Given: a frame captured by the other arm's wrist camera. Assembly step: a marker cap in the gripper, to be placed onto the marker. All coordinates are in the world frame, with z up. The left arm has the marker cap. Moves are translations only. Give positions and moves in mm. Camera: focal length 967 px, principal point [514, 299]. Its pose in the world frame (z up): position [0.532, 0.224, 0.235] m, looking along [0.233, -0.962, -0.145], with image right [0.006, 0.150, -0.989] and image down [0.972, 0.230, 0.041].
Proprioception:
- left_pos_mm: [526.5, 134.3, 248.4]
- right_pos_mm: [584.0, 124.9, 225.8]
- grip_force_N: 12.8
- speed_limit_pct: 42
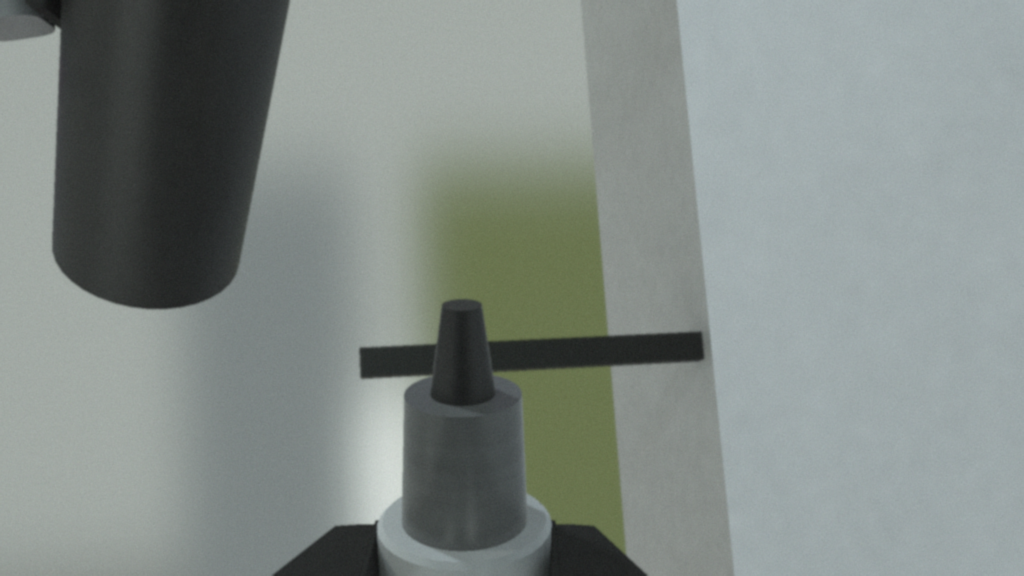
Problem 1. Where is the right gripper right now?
[584.0, 124.9, 225.8]

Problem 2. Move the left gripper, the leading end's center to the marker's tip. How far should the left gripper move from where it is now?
[5.4, 6.1, -31.4]
